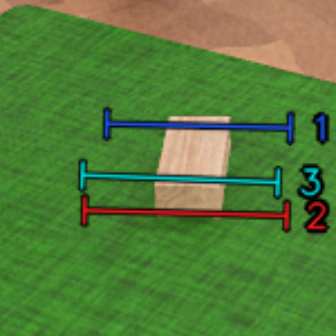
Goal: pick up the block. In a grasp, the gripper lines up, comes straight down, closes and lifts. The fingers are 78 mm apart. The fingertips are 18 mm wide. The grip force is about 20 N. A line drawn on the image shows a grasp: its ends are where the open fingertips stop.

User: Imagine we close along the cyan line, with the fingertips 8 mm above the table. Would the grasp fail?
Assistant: No.
